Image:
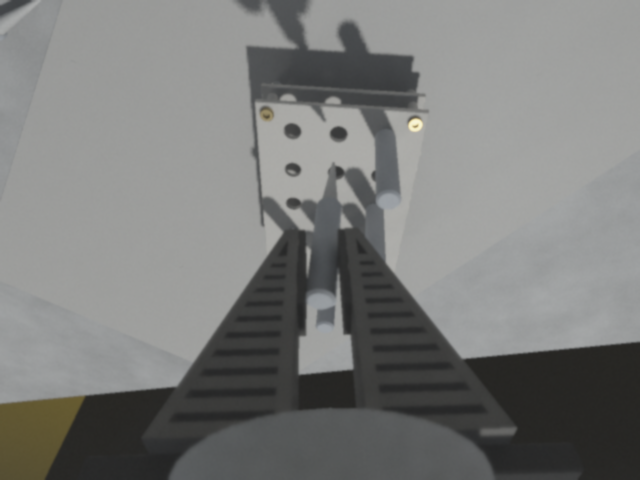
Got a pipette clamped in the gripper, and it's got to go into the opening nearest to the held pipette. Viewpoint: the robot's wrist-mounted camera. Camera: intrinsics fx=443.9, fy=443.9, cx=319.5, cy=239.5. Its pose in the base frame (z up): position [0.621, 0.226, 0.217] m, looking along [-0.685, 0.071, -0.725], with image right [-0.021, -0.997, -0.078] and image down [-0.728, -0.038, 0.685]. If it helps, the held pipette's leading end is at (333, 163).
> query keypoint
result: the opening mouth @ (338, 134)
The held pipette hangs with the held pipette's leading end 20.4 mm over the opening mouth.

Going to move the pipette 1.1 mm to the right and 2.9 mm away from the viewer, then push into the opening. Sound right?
Not yet. That move goes the wrong way. Move the pipette 1.1 mm to the right and 2.9 mm toward the viewer. Then push it straight in.

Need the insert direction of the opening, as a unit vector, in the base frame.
[0.00, 0.00, -1.00]

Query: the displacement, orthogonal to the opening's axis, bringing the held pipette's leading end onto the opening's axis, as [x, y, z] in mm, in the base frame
[2.8, -1.3, 0.0]

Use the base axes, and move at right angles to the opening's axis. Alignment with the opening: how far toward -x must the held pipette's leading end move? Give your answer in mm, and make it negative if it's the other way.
-2.8

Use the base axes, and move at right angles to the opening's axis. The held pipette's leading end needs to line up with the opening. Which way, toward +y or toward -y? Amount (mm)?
1.3 mm -y
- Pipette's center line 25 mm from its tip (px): (330, 197)
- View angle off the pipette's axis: 34°
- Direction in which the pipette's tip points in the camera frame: [0.08, -0.68, 0.72]
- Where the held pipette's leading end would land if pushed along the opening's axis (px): (335, 139)
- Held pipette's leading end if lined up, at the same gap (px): (336, 158)
